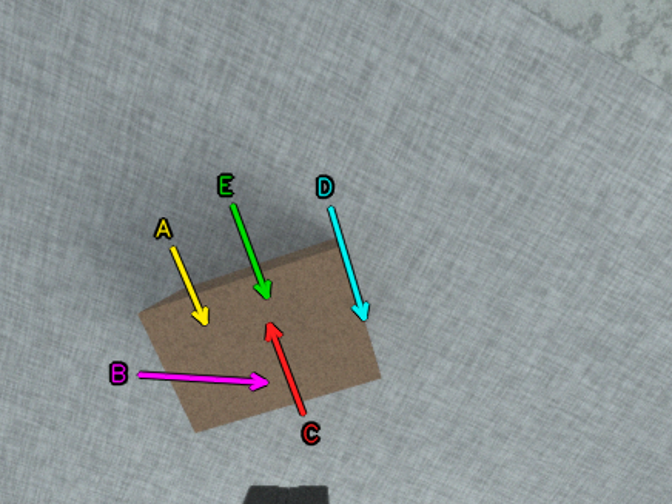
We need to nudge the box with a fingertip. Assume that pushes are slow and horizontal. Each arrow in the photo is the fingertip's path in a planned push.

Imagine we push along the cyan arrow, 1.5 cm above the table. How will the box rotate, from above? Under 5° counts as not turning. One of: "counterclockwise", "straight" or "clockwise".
clockwise

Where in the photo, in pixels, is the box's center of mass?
(271, 329)

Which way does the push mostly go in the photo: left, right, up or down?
down

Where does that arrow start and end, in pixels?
From (330, 208) to (363, 317)
